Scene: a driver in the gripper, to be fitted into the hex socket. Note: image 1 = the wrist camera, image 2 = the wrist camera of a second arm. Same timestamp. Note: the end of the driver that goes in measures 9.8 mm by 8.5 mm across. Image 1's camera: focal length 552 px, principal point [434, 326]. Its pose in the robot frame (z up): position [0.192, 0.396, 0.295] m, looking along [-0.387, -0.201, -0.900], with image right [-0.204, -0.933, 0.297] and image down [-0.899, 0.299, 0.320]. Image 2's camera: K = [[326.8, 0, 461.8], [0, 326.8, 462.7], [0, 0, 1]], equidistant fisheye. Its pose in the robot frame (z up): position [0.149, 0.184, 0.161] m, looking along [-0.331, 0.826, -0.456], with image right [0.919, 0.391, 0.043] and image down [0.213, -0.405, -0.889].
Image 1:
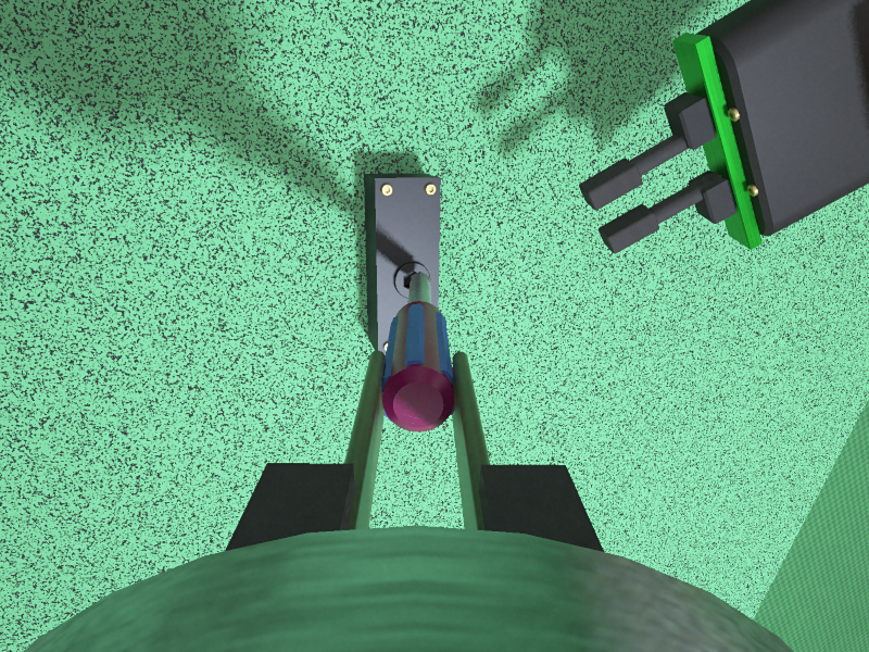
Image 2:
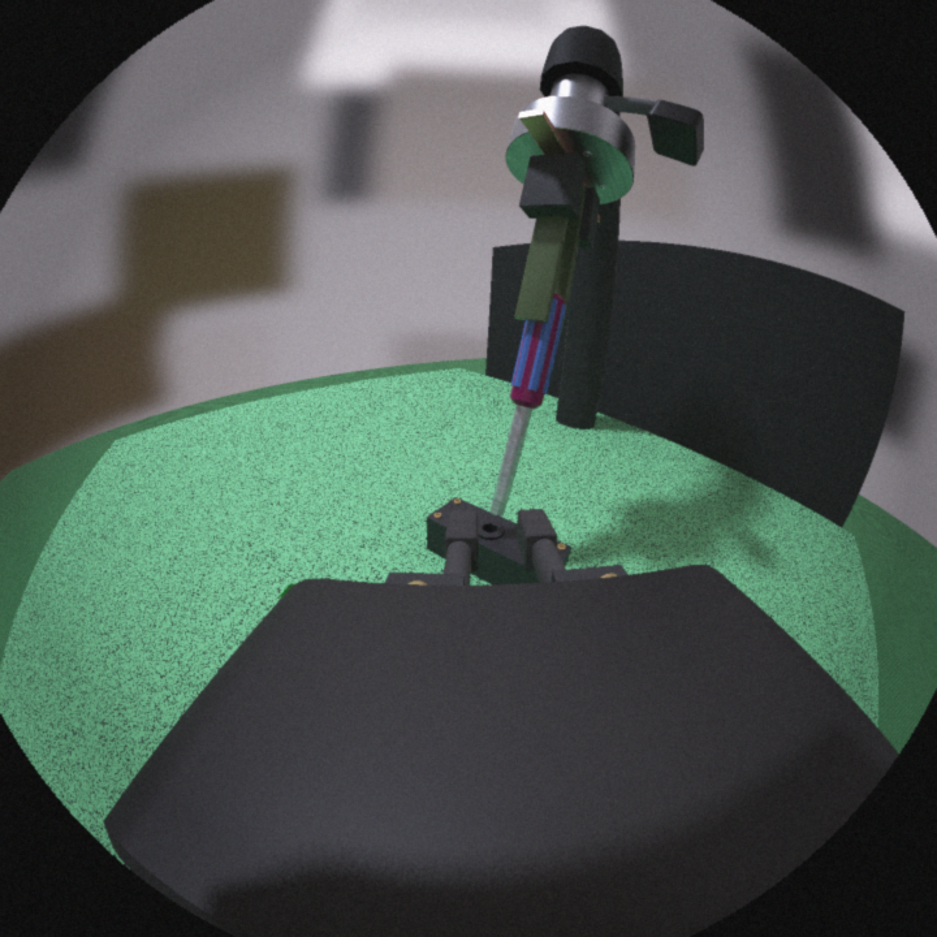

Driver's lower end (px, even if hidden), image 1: [420, 280]
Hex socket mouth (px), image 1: [412, 281]
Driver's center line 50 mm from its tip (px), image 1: [419, 310]
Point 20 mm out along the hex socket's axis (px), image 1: [423, 291]
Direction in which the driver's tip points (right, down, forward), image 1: [-0.02, -0.32, 0.95]
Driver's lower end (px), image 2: [496, 513]
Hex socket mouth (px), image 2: [489, 527]
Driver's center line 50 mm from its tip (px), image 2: [517, 434]
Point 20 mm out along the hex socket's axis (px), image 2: [492, 501]
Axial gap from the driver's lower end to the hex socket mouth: 12.9 mm
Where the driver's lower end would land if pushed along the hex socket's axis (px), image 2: [494, 529]
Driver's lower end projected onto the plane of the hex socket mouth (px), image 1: [413, 274]
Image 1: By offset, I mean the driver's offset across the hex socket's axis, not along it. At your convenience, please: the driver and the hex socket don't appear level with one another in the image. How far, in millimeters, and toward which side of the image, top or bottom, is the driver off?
Toward the top, 3.4 mm
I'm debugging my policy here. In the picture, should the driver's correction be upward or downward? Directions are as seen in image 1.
Downward
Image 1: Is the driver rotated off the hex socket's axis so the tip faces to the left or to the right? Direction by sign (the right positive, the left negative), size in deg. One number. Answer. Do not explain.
16
